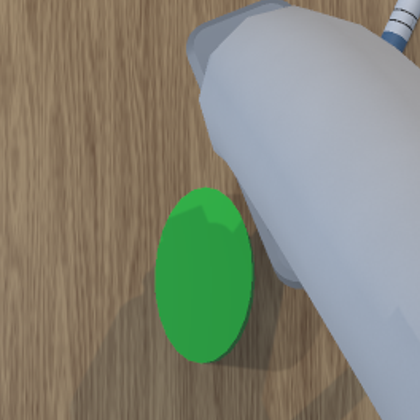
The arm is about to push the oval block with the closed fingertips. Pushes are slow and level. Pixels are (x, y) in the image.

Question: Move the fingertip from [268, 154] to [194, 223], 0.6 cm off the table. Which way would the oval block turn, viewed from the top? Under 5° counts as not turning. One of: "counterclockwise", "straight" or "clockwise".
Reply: counterclockwise
